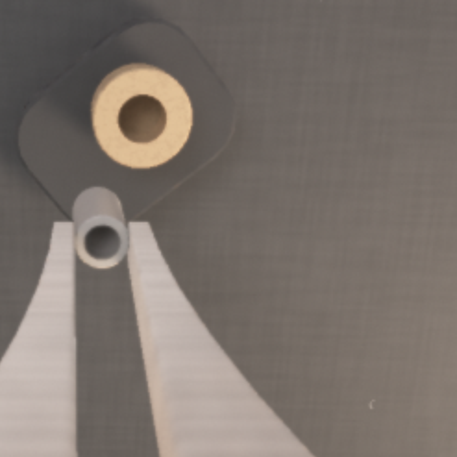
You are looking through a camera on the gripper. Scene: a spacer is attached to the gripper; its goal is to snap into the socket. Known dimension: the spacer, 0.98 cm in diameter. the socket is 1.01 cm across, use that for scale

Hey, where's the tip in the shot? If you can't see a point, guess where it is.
(97,210)
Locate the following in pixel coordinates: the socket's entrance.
(142,119)
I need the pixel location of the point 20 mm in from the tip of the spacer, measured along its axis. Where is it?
(101,240)
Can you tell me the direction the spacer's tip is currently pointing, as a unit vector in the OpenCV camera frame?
[-0.01, -0.30, 0.95]
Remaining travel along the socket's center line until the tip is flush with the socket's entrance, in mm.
Can't tell exactly from nearly end-on: probably 0 to 10 mm. A side view would help.
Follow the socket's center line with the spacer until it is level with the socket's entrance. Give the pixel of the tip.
(96,201)
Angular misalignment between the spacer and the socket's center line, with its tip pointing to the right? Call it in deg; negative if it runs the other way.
-1
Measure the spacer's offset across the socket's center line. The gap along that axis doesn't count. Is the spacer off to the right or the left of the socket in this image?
The left
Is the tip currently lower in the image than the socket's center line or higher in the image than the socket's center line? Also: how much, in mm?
lower, 17 mm
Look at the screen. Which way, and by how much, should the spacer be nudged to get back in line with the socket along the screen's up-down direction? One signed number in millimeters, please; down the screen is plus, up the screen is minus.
-17 mm
